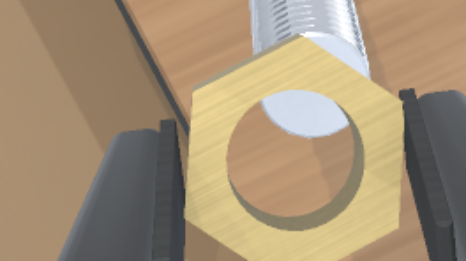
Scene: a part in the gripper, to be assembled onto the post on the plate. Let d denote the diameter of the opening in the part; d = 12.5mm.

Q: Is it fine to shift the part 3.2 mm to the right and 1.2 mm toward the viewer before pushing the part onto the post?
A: No. Tilt the part's back end 3° to the left and 20° away from the viewer, pivoting on its leading end. Then make that move, and slide it straight on.
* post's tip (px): (314, 86)
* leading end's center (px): (289, 150)
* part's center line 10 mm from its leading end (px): (295, 159)
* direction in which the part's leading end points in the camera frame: [-0.10, 0.12, 0.99]
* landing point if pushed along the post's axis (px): (284, 102)
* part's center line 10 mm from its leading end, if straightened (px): (294, 197)
